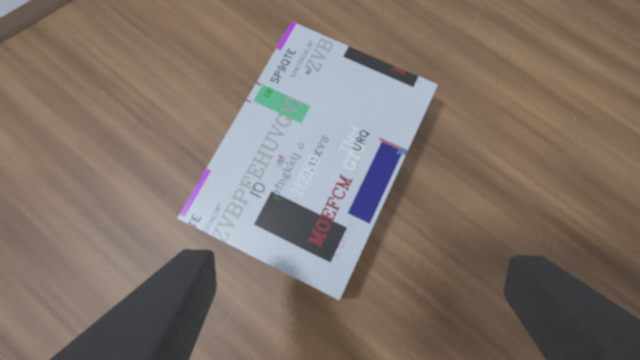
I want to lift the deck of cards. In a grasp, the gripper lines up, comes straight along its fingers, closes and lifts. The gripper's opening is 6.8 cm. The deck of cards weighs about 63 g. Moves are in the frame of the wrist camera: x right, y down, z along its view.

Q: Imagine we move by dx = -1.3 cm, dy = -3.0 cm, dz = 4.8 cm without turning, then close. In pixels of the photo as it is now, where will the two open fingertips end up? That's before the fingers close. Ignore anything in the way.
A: [214, 153] and [406, 156]

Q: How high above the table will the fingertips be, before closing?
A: 1.1 cm

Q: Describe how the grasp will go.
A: A finger hits the deck of cards on the way in.

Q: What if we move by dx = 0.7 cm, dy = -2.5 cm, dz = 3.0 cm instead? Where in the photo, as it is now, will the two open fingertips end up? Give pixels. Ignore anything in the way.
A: [262, 166] and [482, 170]

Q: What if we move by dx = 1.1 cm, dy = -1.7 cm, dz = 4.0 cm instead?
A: [279, 191] and [482, 194]

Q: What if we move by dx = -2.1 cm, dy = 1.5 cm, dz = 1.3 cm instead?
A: [151, 315] and [406, 319]

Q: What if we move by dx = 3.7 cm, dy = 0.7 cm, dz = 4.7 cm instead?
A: [356, 259] and [550, 263]

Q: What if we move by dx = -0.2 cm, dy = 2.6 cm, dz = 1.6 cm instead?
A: [222, 350] and [471, 354]
